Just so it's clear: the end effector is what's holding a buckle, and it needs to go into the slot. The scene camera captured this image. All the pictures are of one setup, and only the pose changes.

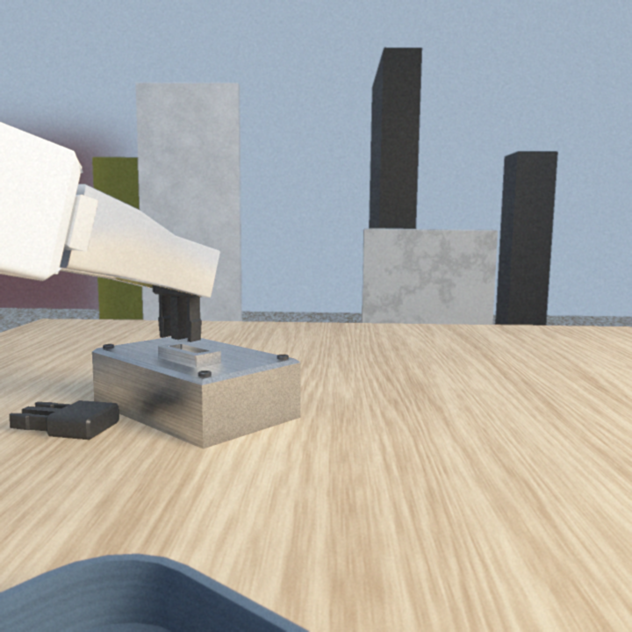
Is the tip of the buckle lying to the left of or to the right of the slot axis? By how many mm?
3.5 mm left
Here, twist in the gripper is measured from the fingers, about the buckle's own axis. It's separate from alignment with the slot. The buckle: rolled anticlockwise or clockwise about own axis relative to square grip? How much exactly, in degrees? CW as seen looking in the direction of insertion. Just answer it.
9.9 deg anticlockwise
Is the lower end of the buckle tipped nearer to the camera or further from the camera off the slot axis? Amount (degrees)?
0.0 deg
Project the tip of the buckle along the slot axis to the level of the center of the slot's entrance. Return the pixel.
(180, 350)

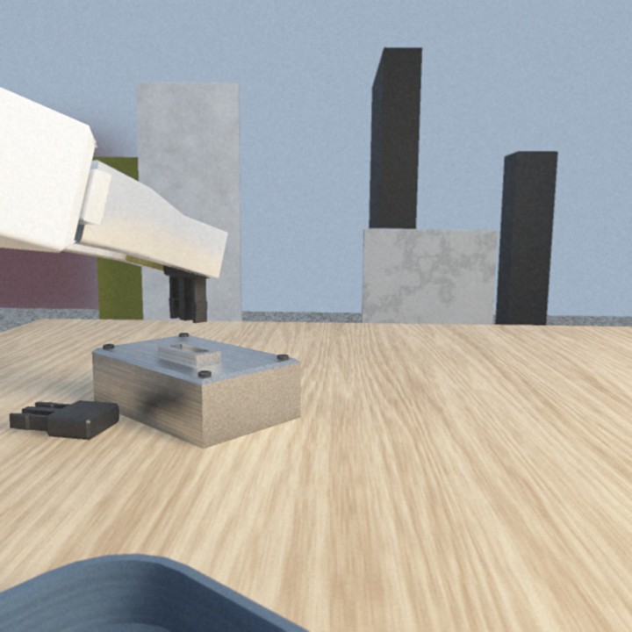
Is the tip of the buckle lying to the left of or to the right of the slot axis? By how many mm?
0.0 mm
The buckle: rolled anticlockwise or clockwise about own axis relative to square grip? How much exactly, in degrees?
0.0 deg
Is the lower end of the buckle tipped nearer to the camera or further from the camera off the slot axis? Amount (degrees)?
0.0 deg
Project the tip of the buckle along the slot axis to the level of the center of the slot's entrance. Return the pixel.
(188, 348)
